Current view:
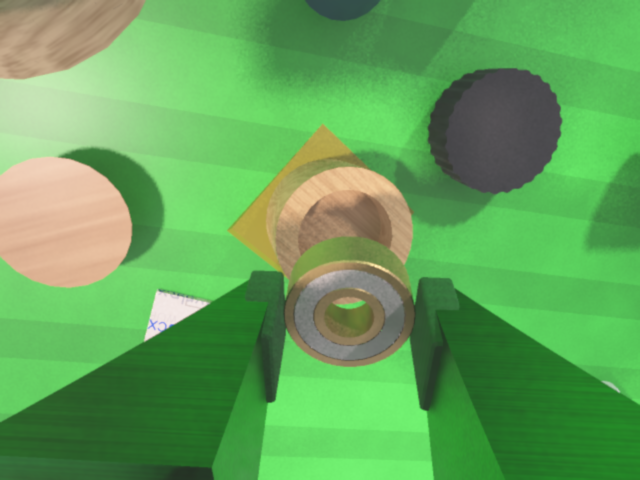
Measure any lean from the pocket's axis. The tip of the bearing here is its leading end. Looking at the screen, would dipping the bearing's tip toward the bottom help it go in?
Yes

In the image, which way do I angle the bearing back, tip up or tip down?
Tip down

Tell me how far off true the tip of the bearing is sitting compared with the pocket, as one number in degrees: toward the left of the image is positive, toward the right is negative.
-15°

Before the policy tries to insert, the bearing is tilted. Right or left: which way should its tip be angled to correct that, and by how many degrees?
Left, 15 degrees

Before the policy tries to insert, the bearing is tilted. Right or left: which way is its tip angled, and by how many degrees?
Right, 15 degrees

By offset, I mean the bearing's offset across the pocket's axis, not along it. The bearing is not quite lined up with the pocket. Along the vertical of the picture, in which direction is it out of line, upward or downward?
Downward

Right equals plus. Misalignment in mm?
-7.6 mm
